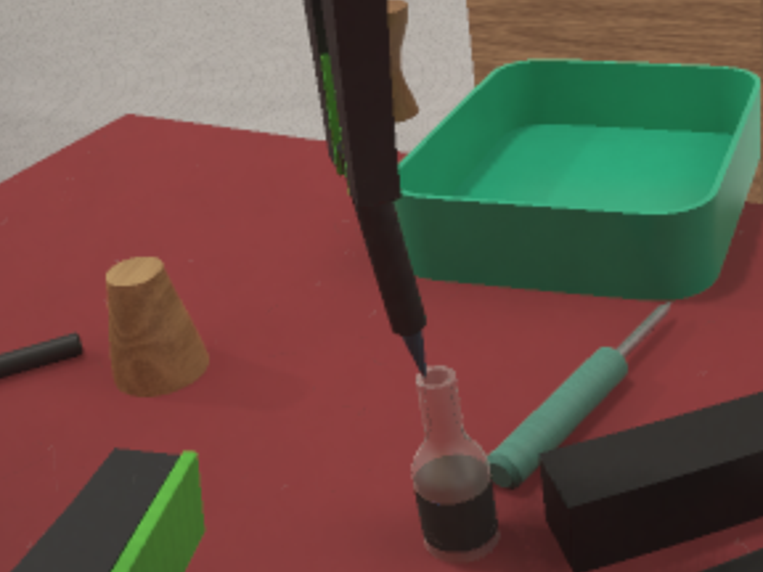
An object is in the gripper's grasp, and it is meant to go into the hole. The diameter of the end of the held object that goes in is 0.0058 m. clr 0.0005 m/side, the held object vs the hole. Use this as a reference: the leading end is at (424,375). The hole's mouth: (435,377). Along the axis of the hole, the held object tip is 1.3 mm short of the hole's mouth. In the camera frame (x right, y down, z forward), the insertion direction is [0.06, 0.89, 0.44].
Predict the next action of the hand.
Tilt the object's back end 6° right and 7° away from the camera, pivoting on its leading end. Move the object 2.6 mm right and 0.6 mm away from the camera. Then push it straight in.

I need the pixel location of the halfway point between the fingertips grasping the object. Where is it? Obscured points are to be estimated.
(364,180)

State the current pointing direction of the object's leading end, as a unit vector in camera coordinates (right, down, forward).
[0.14, 0.82, 0.56]

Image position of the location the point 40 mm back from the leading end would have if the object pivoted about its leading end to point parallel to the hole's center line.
(402,229)

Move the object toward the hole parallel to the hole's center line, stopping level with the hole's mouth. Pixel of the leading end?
(425,380)
